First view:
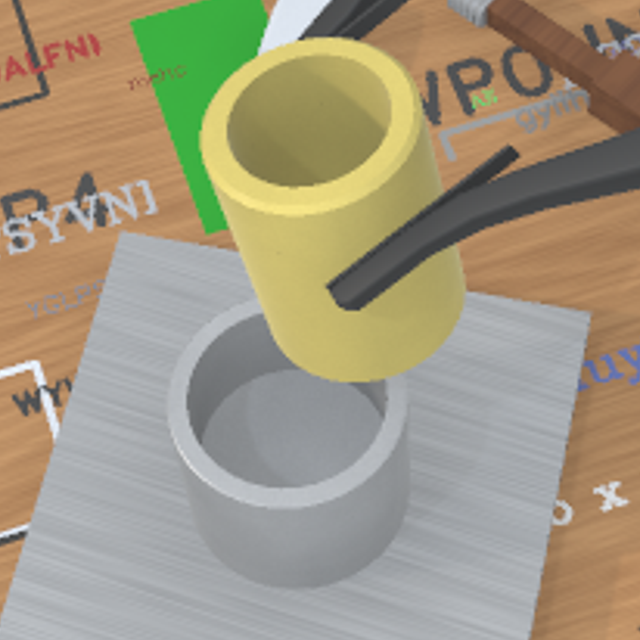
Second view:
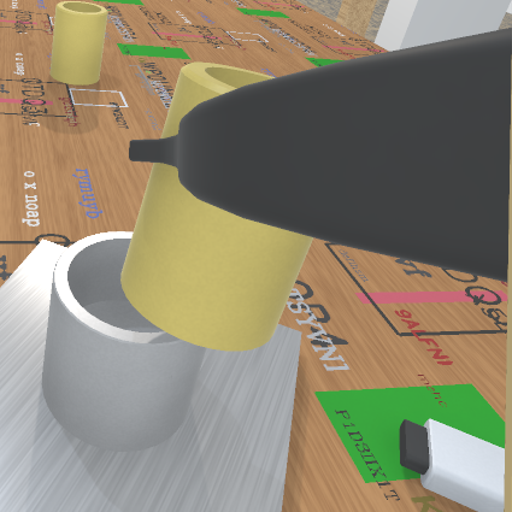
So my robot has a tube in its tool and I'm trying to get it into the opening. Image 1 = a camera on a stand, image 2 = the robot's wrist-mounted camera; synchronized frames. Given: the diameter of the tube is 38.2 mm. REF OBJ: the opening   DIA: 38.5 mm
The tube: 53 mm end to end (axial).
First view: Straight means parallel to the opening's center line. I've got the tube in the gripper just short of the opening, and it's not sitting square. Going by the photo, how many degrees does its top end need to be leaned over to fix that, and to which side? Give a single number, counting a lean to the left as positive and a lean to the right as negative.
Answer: -8°

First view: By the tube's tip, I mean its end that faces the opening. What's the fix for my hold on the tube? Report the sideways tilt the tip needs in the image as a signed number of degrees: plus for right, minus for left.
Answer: -8°

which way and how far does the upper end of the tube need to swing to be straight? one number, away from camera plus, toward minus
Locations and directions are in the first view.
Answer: -6°

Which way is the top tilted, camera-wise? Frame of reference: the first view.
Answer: Away from the camera.

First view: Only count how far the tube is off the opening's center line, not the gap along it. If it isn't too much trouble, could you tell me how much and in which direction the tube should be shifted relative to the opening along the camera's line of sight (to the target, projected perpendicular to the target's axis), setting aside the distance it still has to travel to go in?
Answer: 13 mm toward the camera

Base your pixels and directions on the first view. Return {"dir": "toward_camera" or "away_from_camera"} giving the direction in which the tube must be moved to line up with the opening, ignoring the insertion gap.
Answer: {"dir": "toward_camera"}

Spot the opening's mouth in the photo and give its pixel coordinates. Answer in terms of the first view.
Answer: [287, 397]

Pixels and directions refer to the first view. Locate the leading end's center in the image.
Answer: [365, 297]

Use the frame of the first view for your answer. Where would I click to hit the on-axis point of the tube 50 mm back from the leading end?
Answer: [312, 130]

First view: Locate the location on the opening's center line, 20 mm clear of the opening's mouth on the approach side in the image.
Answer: [280, 347]

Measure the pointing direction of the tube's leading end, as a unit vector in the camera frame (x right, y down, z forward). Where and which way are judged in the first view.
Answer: [0.17, 0.51, 0.84]

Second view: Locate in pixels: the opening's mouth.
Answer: [136, 280]

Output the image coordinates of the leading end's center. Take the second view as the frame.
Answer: [197, 296]

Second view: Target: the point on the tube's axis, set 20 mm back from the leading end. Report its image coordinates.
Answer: [222, 224]

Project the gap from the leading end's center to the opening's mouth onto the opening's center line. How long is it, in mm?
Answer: 12 mm

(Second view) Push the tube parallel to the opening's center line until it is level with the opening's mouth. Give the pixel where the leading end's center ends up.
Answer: [187, 332]

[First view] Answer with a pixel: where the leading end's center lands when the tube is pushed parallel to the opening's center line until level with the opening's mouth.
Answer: [367, 327]
